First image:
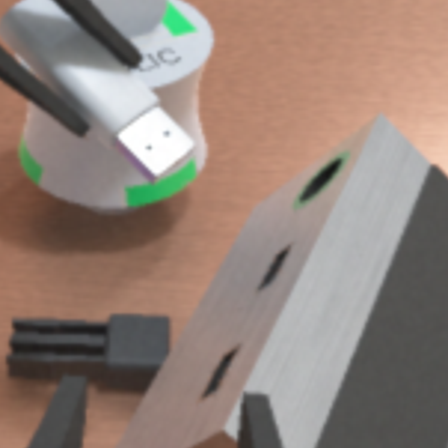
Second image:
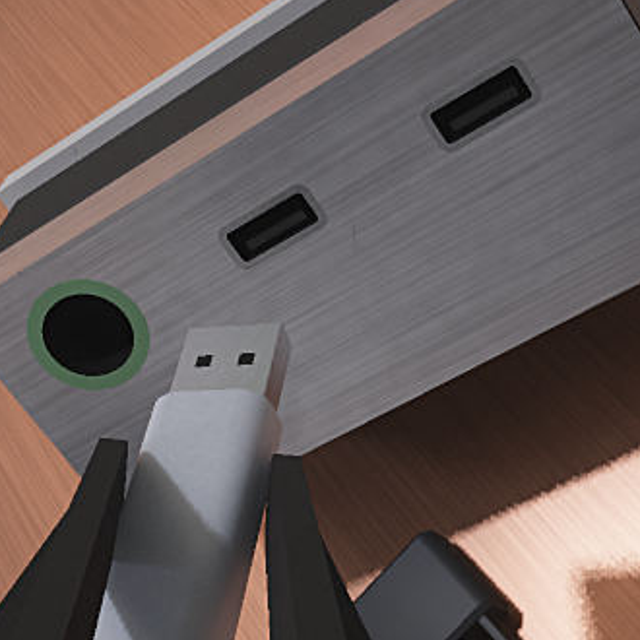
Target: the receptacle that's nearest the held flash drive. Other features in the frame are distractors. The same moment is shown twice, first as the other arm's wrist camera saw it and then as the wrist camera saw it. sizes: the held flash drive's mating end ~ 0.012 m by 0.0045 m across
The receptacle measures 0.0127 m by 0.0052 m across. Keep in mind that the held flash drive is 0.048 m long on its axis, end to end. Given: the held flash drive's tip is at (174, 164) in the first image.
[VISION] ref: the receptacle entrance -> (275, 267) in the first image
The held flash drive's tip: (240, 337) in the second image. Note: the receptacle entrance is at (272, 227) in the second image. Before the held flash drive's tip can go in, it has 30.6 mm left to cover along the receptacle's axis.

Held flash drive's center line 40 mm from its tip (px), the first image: (47, 37)
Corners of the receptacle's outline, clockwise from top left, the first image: (277, 254), (292, 244), (273, 281), (257, 291)
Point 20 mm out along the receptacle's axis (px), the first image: (207, 203)
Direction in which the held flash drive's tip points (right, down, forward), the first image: [0.69, 0.70, -0.19]
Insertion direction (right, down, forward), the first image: [0.72, 0.67, 0.16]
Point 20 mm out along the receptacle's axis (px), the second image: (259, 291)
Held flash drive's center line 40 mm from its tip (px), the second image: (159, 632)
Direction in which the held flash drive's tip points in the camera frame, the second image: [0.23, -0.70, 0.68]
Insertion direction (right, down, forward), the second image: [0.13, -0.44, 0.89]
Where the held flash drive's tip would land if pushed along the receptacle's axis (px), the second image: (262, 232)
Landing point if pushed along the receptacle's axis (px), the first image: (277, 262)

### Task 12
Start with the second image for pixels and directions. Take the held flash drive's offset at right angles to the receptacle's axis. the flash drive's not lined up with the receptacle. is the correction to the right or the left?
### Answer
to the right

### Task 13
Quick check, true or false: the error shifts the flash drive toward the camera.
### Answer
False

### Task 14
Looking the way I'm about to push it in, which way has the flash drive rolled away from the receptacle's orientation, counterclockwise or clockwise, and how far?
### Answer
Clockwise, 19.9°.

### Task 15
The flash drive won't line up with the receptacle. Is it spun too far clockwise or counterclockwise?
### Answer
It's spun 19.9° too far clockwise.

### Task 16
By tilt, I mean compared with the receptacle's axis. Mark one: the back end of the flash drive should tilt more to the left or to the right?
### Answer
right

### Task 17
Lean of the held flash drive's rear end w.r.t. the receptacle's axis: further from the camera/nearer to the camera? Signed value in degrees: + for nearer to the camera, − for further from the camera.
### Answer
-20.3

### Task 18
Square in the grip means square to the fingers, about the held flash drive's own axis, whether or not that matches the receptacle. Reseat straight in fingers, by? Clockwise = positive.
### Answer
+22.1°

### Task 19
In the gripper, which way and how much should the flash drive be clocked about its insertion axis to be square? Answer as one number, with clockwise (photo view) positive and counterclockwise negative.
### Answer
22.1°

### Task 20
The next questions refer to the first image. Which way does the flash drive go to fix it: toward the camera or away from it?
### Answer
Toward the camera, 1.1 mm.

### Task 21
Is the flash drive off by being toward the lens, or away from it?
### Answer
Away from the lens, 1.1 mm.

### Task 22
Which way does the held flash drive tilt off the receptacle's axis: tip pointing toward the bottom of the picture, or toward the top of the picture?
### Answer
Down
